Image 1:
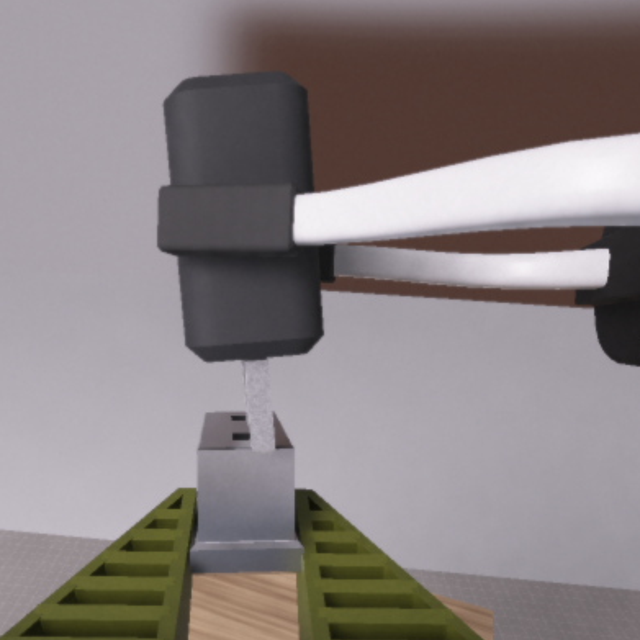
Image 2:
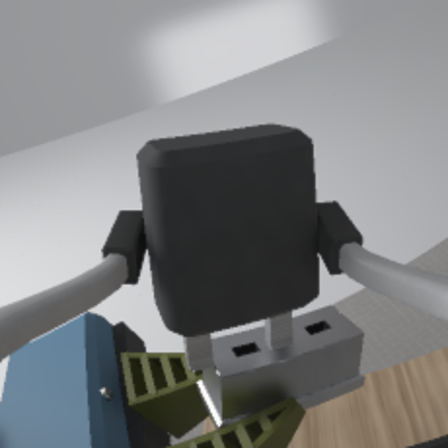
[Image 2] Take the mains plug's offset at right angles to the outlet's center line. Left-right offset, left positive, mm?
11.3 mm

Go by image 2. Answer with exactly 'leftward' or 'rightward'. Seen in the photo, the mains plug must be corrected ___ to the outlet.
rightward

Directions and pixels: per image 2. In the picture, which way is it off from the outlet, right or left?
left

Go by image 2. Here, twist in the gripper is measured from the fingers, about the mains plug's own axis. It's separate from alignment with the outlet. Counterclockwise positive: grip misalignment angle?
+17°

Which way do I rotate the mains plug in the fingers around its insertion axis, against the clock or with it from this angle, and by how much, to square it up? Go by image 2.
With the clock, 17°

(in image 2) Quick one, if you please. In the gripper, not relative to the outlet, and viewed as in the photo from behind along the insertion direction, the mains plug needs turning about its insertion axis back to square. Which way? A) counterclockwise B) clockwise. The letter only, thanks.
B

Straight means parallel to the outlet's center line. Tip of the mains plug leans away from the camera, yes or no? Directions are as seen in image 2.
No

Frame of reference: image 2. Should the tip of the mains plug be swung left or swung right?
It should be swung left.

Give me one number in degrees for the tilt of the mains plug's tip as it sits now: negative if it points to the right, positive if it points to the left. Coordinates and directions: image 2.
-2°

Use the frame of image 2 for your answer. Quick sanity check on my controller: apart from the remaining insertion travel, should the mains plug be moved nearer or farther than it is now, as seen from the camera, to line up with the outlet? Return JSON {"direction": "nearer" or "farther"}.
{"direction": "farther"}

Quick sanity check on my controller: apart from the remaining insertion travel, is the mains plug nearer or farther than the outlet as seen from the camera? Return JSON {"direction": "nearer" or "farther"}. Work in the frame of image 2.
{"direction": "nearer"}
